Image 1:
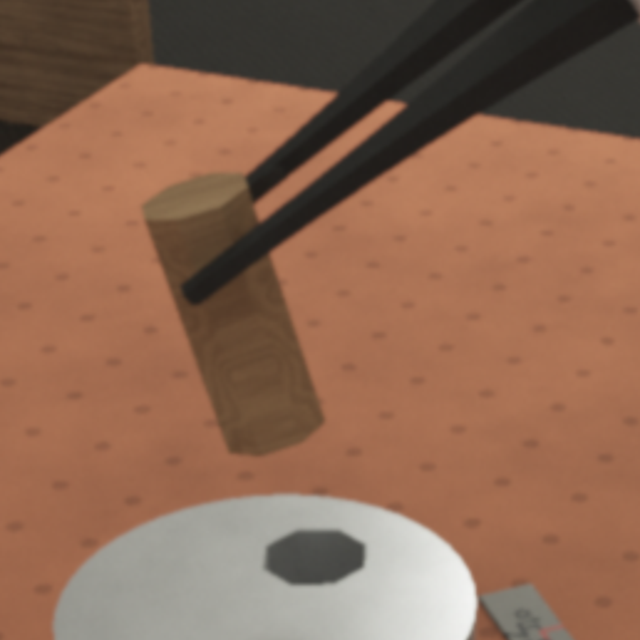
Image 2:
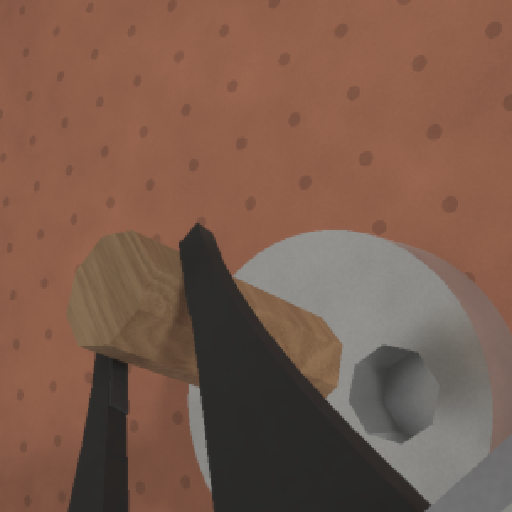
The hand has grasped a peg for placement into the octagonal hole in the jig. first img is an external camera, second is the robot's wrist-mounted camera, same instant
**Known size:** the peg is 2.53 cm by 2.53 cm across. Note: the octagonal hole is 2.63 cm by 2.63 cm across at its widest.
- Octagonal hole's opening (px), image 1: (315, 556)
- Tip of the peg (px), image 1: (275, 428)
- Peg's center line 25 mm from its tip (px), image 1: (245, 342)
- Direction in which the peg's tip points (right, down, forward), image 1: [0.22, 0.85, 0.48]
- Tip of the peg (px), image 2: (299, 366)
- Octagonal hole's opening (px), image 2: (392, 393)
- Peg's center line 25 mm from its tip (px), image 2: (233, 339)
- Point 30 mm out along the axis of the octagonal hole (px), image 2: (335, 392)
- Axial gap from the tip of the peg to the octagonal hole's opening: 39.0 mm
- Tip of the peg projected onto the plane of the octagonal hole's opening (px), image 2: (376, 370)
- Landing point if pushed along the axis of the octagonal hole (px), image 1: (283, 558)
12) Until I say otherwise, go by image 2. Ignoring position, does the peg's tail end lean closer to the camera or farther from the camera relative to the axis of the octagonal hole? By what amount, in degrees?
6 degrees farther
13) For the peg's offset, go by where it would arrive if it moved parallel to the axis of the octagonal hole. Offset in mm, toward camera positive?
-5.0 mm
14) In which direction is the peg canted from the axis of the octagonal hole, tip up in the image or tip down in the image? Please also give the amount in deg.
13 degrees down
